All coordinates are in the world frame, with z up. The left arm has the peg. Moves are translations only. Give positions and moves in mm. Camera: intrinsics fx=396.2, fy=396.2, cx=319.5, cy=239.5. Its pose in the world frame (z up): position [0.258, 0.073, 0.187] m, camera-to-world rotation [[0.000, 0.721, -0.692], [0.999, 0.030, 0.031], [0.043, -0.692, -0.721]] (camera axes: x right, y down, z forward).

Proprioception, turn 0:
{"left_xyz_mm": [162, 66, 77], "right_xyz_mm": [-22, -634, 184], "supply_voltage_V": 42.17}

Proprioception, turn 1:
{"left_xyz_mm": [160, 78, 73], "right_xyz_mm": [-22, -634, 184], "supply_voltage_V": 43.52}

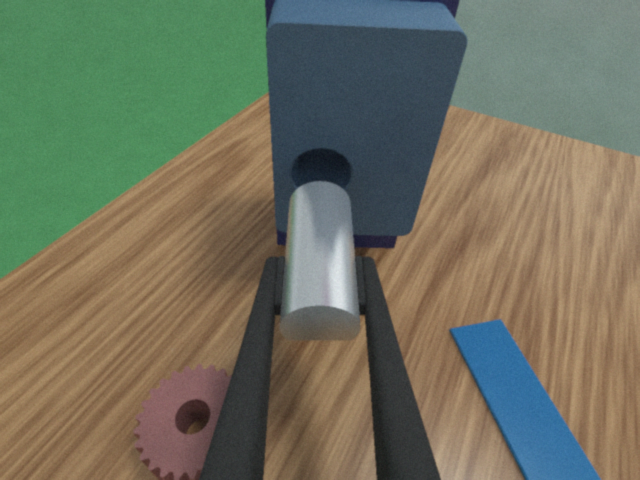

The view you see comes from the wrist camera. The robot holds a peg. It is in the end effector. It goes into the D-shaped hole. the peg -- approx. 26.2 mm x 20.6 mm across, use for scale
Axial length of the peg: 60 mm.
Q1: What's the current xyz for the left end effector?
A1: [160, 78, 73]

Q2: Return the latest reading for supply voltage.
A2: 43.52 V

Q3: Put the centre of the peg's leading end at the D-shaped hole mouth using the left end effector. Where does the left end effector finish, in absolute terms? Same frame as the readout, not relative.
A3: [145, 78, 78]
